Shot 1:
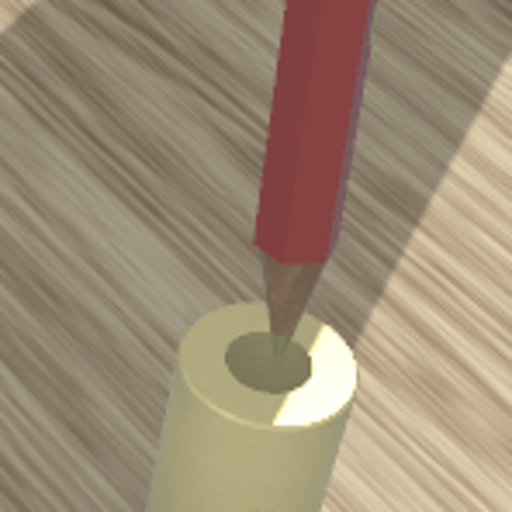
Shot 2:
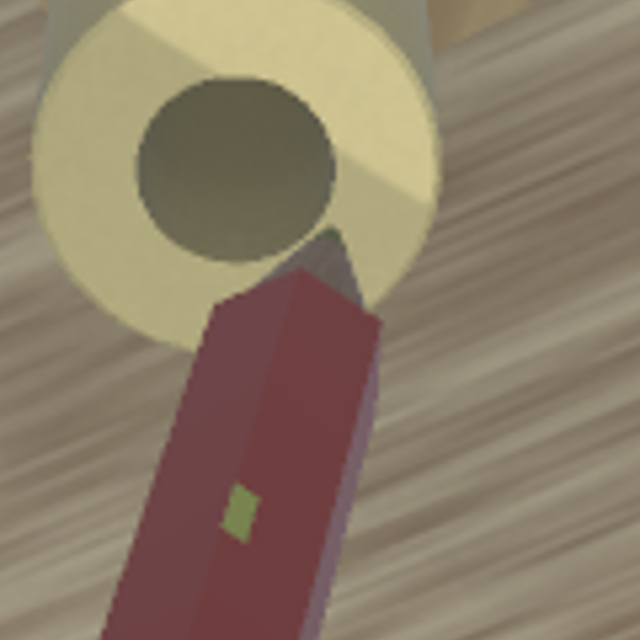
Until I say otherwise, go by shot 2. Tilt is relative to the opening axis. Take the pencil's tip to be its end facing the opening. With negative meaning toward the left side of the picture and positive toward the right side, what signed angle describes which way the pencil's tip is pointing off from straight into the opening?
+7°

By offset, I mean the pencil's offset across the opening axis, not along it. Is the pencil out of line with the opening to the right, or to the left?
right

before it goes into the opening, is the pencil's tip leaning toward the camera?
yes

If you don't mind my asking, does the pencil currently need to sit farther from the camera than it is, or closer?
closer

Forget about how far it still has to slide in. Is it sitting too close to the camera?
No

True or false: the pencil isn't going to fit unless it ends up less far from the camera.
True
